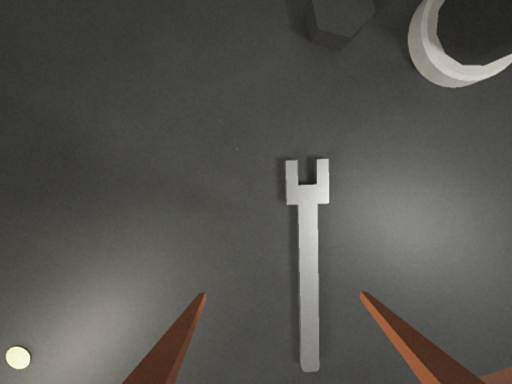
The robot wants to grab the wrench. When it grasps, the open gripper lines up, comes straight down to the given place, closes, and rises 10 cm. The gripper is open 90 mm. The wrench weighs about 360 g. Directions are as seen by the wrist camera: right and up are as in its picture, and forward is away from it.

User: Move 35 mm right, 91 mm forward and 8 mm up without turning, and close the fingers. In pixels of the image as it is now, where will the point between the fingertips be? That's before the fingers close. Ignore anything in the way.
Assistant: (307, 245)

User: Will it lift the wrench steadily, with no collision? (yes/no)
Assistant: yes

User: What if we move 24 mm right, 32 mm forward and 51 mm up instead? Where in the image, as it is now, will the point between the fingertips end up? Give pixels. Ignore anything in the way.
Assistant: (311, 205)

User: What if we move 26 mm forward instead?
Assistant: (278, 278)

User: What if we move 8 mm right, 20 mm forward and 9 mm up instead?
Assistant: (291, 268)

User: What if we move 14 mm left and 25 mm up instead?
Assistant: (258, 252)
